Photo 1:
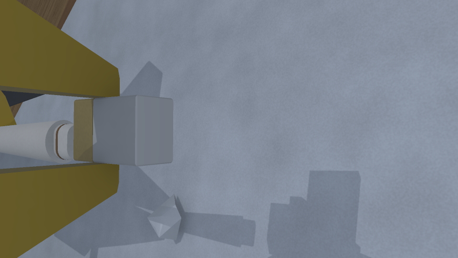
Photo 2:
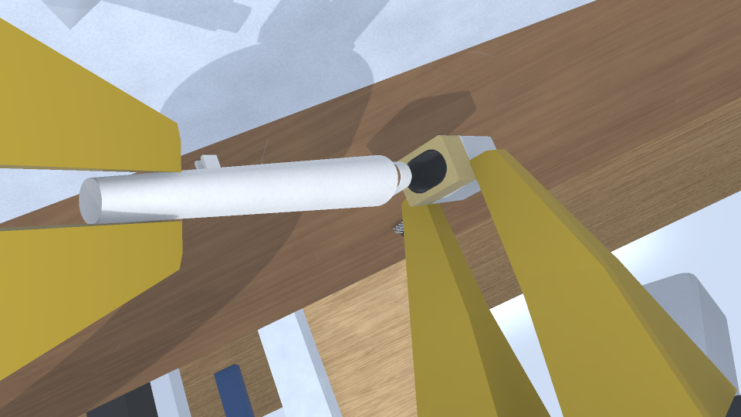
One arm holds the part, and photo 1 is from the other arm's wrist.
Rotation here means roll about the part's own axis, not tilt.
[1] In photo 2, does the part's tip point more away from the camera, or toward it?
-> Away
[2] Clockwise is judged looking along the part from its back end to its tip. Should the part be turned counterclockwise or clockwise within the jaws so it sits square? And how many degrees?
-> 24.5 deg clockwise
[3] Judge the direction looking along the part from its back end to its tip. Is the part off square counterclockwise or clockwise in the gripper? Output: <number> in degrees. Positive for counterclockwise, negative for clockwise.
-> 24.5
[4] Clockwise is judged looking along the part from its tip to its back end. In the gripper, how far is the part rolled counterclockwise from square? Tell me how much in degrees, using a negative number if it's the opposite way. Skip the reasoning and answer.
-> -24.5
